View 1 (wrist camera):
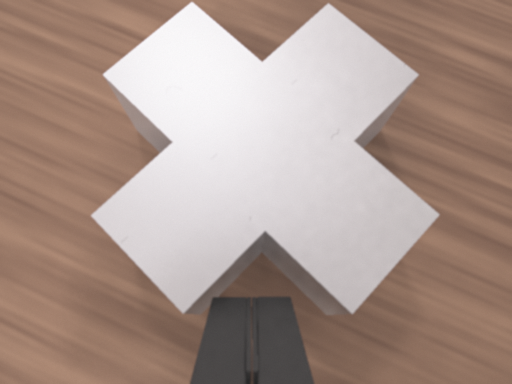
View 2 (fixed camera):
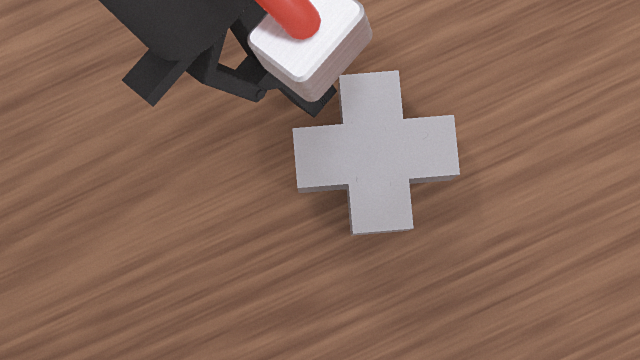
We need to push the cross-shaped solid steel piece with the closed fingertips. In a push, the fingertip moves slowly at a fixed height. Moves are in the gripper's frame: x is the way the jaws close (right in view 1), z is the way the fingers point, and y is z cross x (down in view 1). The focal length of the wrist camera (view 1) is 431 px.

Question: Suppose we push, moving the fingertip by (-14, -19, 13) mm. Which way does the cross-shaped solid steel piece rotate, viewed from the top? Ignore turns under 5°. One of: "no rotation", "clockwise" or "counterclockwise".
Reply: clockwise
